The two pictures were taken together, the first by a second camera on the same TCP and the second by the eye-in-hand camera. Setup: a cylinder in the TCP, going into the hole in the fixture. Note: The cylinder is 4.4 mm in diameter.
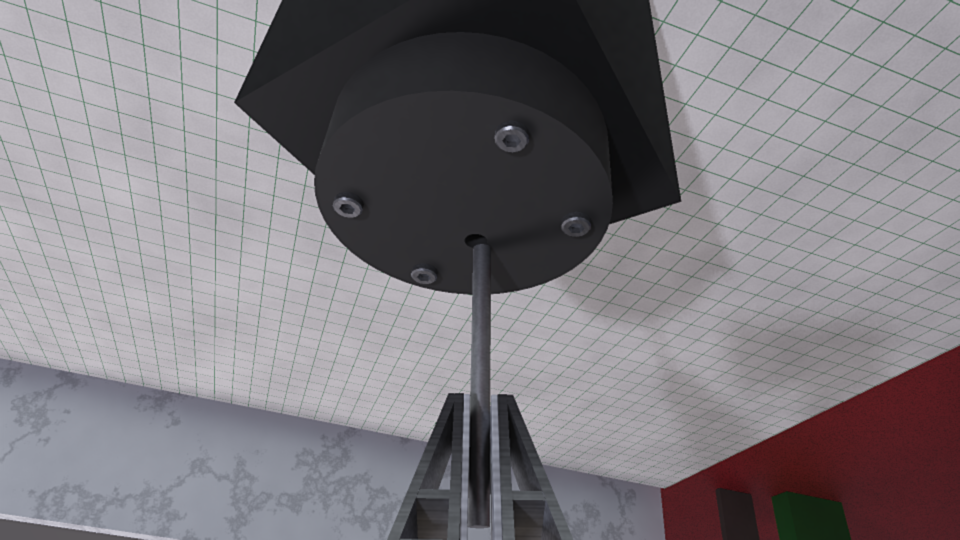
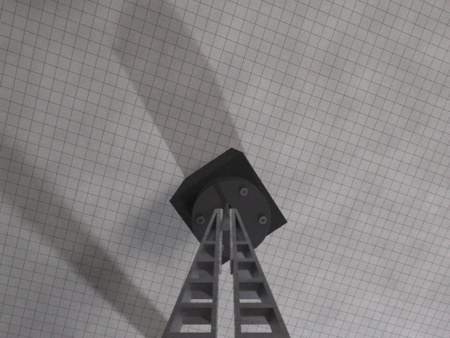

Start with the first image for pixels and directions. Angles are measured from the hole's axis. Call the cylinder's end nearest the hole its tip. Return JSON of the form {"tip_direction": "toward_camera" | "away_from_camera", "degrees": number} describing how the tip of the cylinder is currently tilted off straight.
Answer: {"tip_direction": "toward_camera", "degrees": 8}
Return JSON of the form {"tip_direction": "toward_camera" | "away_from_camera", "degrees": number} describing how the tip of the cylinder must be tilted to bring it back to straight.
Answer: {"tip_direction": "away_from_camera", "degrees": 8}
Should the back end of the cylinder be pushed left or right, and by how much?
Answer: Left, 4°
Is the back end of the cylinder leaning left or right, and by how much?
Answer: Right, 4°
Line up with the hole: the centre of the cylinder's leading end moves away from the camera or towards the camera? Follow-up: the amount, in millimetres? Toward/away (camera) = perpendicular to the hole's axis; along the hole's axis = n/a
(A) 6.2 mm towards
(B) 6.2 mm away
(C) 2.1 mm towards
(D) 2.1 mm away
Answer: C
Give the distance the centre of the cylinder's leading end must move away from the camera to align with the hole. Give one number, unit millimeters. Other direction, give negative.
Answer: -2.1
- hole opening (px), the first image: (476, 241)
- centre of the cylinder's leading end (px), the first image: (482, 248)
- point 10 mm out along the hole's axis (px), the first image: (472, 274)
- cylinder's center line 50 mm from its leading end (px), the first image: (479, 455)
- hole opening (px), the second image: (227, 207)
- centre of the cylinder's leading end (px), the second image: (225, 205)
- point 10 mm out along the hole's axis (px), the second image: (228, 211)
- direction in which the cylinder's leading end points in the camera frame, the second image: [0.00, 0.00, 1.00]
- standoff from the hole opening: 0.5 mm
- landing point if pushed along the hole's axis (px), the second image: (225, 205)
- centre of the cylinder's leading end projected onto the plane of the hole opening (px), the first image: (482, 247)
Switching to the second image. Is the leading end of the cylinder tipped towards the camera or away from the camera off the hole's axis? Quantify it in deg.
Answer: away, 8 degrees
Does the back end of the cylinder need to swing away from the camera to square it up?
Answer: Yes
